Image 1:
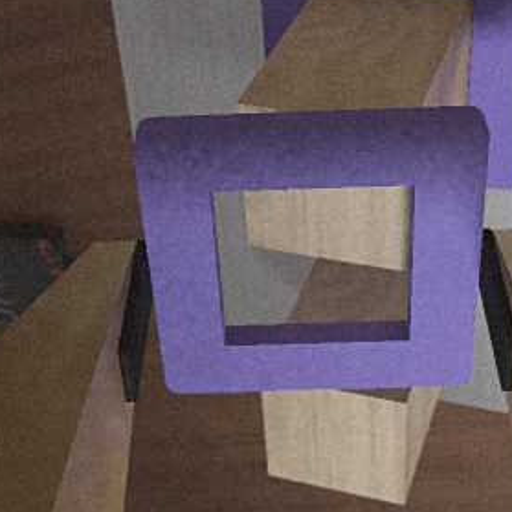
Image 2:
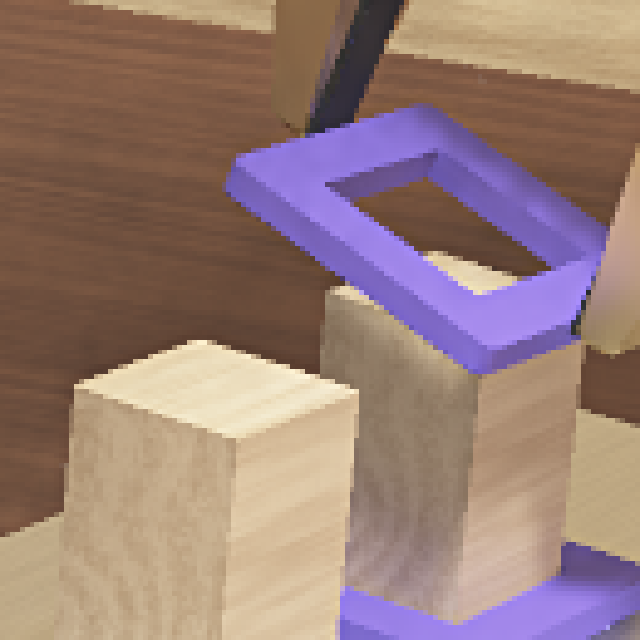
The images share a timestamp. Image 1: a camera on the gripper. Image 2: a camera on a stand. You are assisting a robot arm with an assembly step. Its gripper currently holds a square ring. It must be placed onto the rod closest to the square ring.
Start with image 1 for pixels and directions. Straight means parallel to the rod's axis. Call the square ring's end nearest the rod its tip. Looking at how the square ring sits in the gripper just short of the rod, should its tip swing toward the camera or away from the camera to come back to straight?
Its tip should swing 8.5° toward the camera.
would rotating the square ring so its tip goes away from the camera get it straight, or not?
no
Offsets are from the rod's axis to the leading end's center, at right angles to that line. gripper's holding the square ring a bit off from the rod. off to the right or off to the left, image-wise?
to the right
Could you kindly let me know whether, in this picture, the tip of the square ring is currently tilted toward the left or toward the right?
The tip is tilted toward the left.
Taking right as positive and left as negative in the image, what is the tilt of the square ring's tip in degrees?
-16.3°
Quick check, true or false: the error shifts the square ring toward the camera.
False
